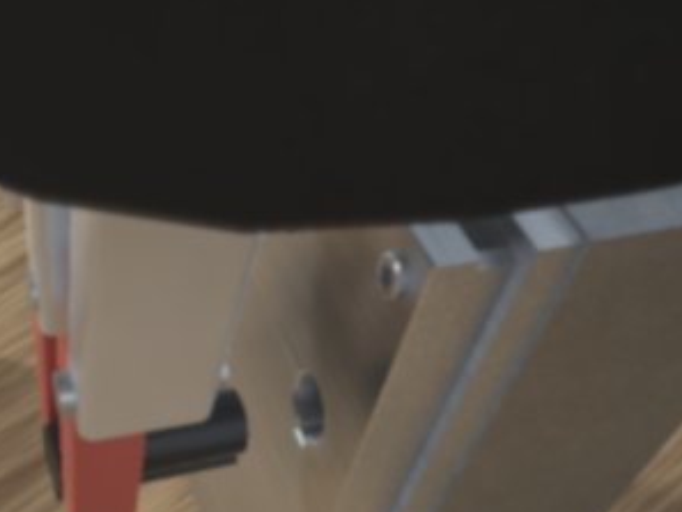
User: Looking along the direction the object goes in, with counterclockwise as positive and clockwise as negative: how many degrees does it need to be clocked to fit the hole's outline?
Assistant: -22°
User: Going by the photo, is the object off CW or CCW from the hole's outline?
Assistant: It's off 22° CCW.
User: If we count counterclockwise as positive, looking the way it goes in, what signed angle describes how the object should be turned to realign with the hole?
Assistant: -22°
